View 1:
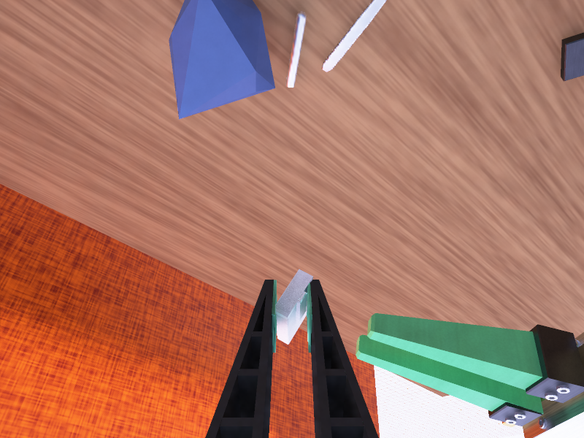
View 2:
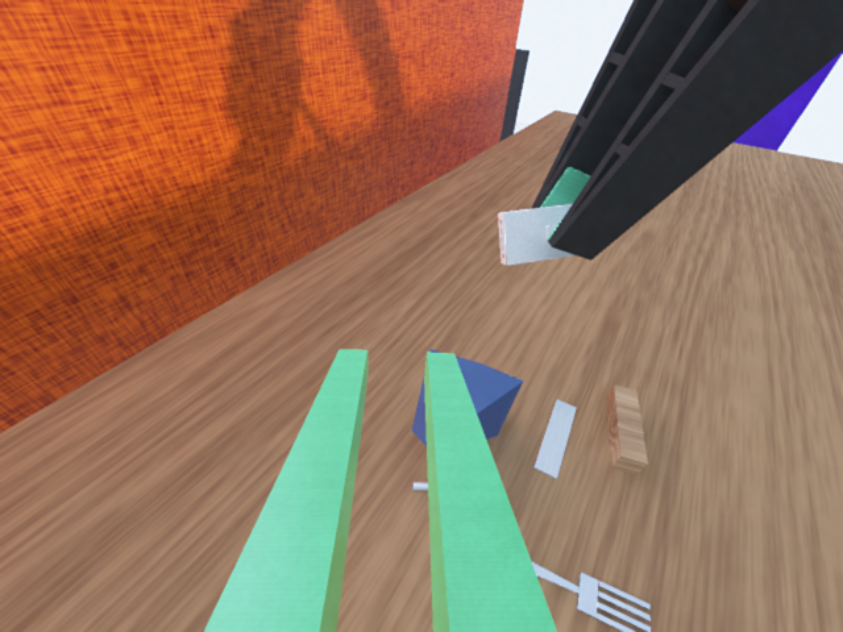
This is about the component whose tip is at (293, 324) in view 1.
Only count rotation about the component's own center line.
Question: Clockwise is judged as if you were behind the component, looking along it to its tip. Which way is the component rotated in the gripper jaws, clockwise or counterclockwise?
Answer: Clockwise
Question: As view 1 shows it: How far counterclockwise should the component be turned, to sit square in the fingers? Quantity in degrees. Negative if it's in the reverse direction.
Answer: 31
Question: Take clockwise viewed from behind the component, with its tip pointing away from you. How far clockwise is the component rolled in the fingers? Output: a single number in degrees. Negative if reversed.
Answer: 31
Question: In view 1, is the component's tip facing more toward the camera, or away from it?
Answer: Away
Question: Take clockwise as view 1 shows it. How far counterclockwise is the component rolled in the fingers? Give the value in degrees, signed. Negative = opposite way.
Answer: -31
